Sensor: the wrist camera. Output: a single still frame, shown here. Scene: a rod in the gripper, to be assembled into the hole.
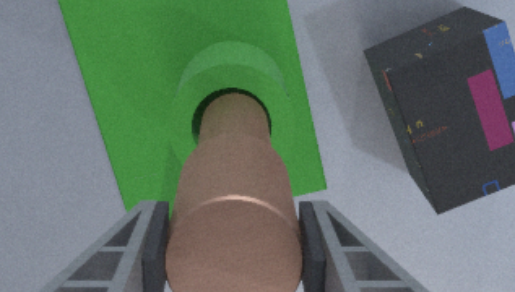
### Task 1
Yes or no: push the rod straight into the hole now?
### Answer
Yes. It's lined up and straight, so push it straight in.
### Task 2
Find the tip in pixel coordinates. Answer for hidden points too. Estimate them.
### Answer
(234, 126)
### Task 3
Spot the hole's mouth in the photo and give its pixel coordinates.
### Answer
(231, 127)
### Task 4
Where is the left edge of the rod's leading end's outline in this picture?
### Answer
(201, 126)
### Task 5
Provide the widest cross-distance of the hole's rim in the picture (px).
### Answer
80 px
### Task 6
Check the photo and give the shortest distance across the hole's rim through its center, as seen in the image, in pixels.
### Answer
78 px
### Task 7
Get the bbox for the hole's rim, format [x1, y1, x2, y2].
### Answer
[191, 87, 271, 165]
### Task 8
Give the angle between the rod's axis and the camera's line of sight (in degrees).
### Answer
14.5 degrees
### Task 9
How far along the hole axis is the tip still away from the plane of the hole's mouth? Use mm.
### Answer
Hard to tell from nearly end-on: about 0 to 12 mm. A side view would help.
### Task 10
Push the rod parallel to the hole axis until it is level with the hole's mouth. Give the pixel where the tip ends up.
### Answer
(234, 125)
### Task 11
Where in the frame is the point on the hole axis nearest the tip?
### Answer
(231, 128)
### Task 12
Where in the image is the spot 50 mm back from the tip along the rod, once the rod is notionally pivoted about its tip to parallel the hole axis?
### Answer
(234, 179)
